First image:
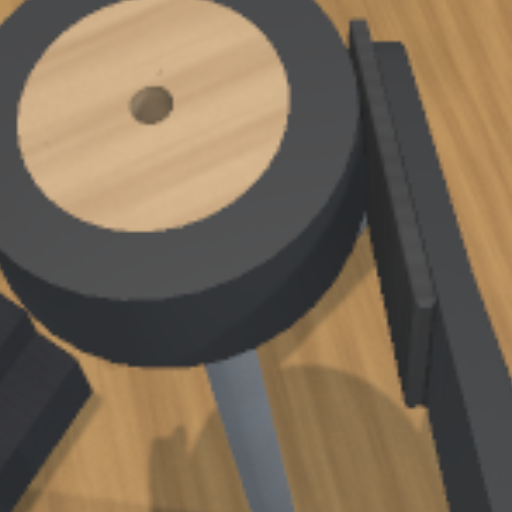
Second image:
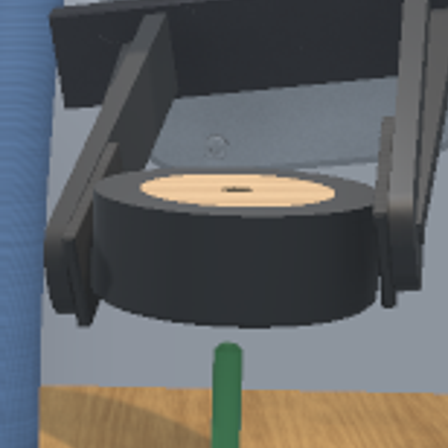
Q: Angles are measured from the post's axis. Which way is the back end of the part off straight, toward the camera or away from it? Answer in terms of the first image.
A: Away from the camera, by 4°.
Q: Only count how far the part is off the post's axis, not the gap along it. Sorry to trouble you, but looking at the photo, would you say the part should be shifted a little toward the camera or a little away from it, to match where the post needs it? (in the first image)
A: away
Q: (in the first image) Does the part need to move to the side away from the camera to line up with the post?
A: Yes
